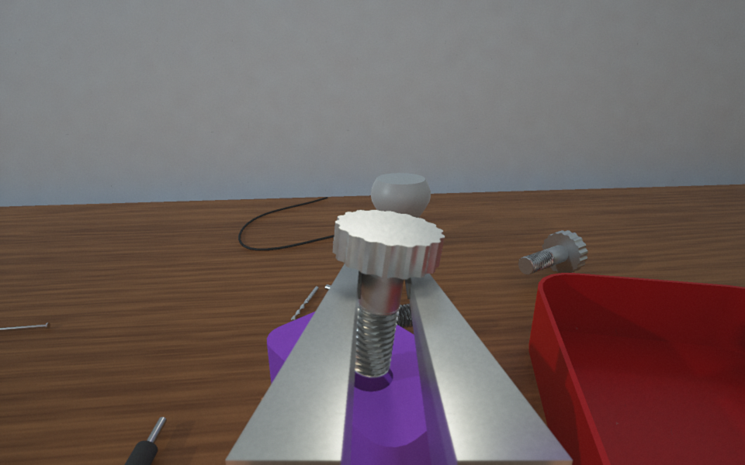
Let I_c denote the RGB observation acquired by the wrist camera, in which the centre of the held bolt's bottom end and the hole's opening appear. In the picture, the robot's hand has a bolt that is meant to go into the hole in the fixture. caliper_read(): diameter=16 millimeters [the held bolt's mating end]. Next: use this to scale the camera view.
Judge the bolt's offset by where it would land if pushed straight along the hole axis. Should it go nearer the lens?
Yes

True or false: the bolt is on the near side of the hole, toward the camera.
False

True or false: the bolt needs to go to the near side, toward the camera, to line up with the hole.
True

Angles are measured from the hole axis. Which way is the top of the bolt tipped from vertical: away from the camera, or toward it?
away

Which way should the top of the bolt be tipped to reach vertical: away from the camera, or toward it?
toward

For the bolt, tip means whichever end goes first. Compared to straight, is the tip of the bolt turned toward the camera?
Yes

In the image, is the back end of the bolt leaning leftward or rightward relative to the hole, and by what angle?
Rightward, 7°

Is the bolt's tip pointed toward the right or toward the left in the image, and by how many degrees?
Toward the left, 7°
